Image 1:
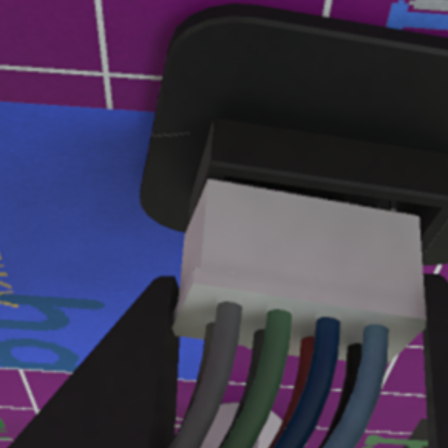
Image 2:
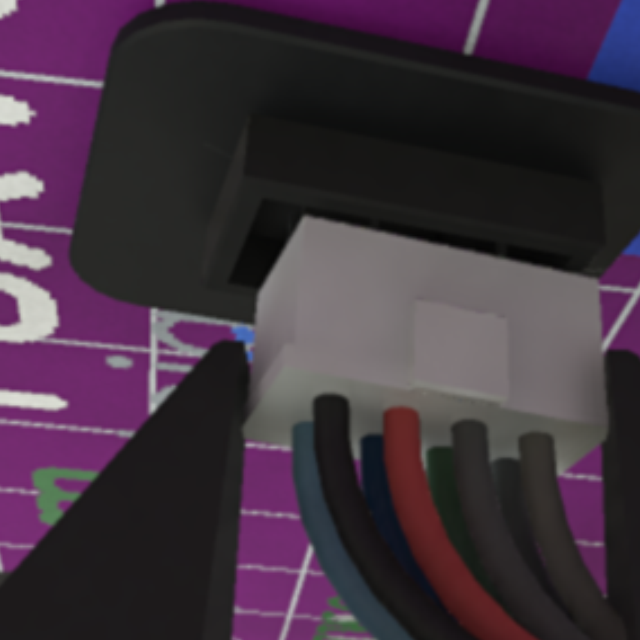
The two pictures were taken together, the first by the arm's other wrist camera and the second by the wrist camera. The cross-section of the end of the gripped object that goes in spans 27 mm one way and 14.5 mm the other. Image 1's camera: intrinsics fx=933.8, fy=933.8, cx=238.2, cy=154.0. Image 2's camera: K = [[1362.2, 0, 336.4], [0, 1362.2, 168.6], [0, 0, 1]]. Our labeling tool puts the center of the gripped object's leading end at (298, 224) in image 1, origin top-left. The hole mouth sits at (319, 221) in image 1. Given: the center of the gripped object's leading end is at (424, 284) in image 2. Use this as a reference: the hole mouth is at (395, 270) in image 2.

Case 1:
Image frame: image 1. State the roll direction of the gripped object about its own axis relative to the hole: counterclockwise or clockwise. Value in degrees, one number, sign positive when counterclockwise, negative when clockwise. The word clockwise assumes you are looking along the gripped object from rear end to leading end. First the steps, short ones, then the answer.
Across its leading end, its midline runs from (195, 206) to (396, 241)
Matched to the hole, that would run from (194, 209) to (398, 238)
So it's rolled about 3° clockwise
=> -3
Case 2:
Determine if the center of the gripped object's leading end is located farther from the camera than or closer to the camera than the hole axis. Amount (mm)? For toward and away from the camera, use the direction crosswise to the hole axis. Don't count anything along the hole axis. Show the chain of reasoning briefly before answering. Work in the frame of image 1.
Image 1: leading end at (298, 224), hole at (319, 221)
Image 2: leading end at (424, 284), hole at (395, 270)
Let g be the gap along the axis, d the offset away from image 1's camera, and s the offset to the right in image 1
s ≈ -2.7 mm
In image 1 it looks 0.4 mm out along the axis: 0.86 g + 0.51 d + 0.01 s = 0.4
In image 2 it looks 1.2 mm out along the axis: 0.86 g - 0.5 d - 0.02 s = 1.2
Solving: g = 0.9 mm, d = -0.7 mm
=> closer, 0.7 mm
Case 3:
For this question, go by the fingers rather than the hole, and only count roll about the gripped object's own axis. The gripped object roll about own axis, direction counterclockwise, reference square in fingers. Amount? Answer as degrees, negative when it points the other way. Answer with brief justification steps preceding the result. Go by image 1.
Across its leading end, its midline runs from (195, 206) to (396, 241)
Square in the fingers, that would run from (195, 226) to (404, 222)
So it's rolled about 21° clockwise
=> -21
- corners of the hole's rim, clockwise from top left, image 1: (224, 175), (442, 207), (402, 262), (204, 235)
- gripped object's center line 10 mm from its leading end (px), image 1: (297, 295)
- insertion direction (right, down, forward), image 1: [0.05, -0.82, 0.56]
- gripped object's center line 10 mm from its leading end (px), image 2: (422, 386)
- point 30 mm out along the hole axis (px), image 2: (384, 606)
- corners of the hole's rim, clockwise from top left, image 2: (262, 197), (573, 256), (509, 332), (226, 283)
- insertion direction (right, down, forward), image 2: [0.05, -0.82, 0.56]
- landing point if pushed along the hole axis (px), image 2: (424, 276)
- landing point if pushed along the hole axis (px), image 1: (298, 218)
